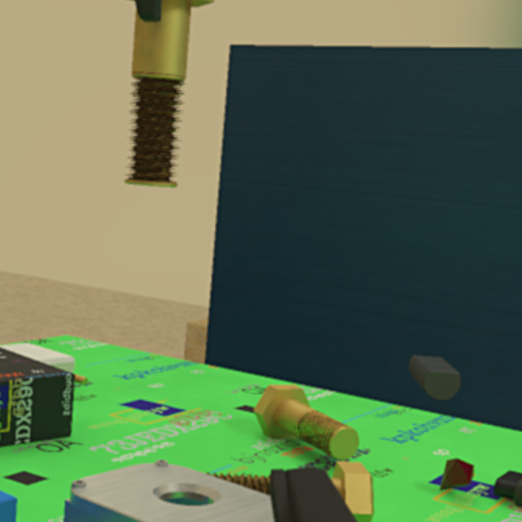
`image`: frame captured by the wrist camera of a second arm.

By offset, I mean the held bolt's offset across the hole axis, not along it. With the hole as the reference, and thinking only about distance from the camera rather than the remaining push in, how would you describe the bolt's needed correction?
Closer to the camera
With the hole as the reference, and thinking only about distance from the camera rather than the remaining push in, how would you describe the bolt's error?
Further from the camera than the target
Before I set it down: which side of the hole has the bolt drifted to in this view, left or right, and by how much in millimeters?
Left, 17.1 millimeters
